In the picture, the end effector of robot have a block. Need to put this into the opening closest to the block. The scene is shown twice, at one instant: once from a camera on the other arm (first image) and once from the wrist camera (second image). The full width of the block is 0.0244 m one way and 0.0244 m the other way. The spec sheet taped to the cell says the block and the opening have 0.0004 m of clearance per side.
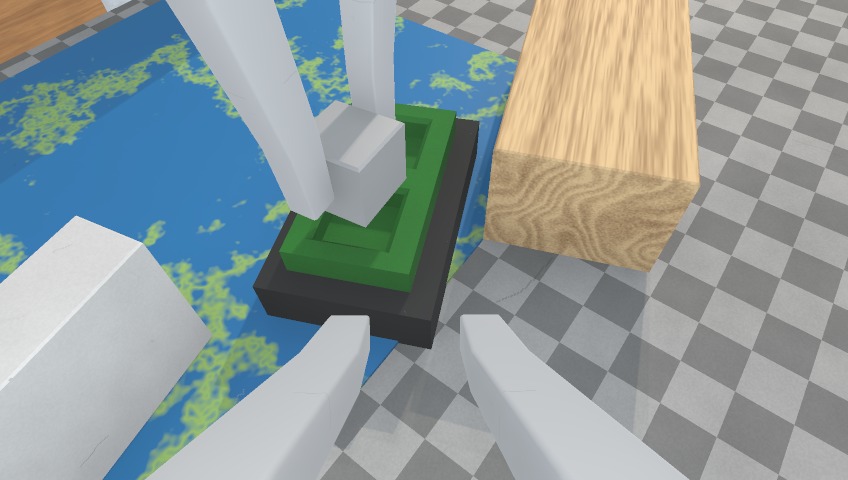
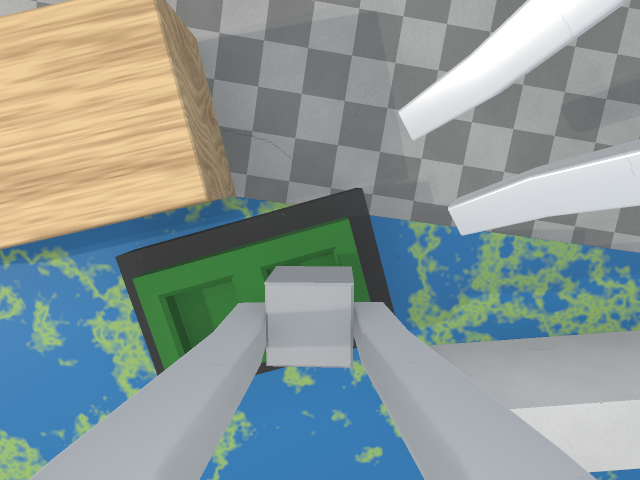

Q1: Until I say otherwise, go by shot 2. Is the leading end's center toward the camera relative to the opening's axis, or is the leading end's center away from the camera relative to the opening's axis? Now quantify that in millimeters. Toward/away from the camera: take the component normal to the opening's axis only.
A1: Toward, 1.0 mm
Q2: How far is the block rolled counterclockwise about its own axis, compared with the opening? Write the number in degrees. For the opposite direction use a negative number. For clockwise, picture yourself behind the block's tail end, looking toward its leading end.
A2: -15
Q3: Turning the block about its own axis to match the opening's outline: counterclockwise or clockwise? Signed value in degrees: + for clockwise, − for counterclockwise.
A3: -15
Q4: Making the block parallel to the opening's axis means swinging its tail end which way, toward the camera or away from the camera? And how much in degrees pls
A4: 0°
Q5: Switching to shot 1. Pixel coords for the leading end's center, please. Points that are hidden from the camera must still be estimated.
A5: x=353, y=190
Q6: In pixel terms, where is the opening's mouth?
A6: x=359, y=212
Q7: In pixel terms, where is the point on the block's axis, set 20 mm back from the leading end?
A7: x=347, y=140
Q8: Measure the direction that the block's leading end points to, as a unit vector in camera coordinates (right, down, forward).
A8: [-0.01, 0.65, 0.76]
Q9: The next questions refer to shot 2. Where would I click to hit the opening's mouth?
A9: x=308, y=294
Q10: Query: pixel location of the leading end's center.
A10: x=314, y=301
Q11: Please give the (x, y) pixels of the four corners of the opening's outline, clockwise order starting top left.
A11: x=265, y=270, x=333, y=251, x=351, y=317, x=285, y=335
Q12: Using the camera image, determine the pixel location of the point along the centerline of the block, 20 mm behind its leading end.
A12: x=309, y=322
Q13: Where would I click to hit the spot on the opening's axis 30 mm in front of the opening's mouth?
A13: x=308, y=321
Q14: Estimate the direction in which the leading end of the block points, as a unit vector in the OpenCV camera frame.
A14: [0.05, -0.15, 0.99]
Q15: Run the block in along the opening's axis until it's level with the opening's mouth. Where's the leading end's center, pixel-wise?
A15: x=313, y=291
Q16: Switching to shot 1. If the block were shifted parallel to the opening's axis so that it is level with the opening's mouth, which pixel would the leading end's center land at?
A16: x=358, y=217
